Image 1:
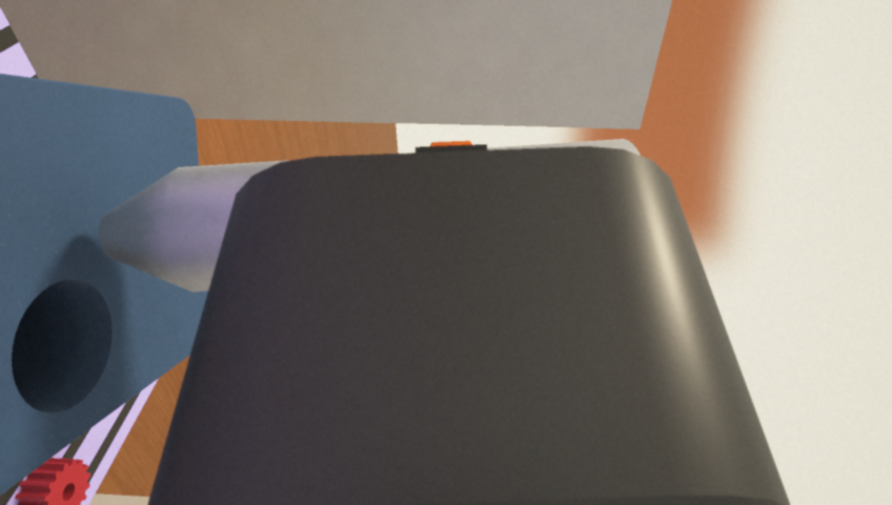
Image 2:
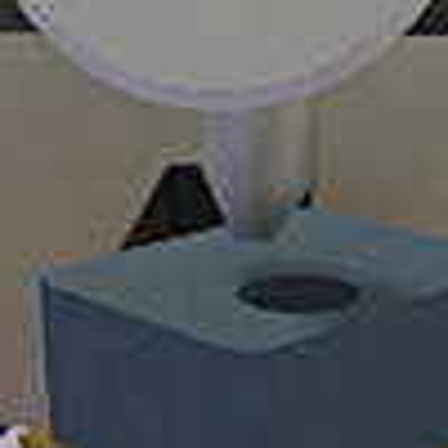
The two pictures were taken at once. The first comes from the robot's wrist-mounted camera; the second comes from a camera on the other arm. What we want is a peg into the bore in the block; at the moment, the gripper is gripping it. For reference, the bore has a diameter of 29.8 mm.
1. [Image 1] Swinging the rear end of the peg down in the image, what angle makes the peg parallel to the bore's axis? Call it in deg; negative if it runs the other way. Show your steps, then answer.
Tip at (110, 236)
20 mm back along its center line: (200, 229)
If it were straight, that would be at (194, 239)
The difference has a component of 11.8 px up in the image
At about 4.26 px/mm, that's 11.8 / 4.26 = 2.8 mm
Its rear end leans asin(2.8 / 20) = 8° that way, so its tip points down in the image
Answer: 8
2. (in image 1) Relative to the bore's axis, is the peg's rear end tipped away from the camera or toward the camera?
Away
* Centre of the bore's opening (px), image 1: (67, 344)
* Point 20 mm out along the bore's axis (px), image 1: (153, 348)
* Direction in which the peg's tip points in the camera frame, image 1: [-0.99, 0.09, -0.13]
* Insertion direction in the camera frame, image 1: [-1.00, -0.04, 0.05]
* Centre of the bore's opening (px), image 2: (298, 293)
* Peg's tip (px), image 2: (253, 240)
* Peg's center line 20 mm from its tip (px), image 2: (260, 160)
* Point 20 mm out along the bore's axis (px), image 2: (298, 210)
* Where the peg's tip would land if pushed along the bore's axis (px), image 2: (253, 266)
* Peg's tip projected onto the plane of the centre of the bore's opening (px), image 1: (82, 235)
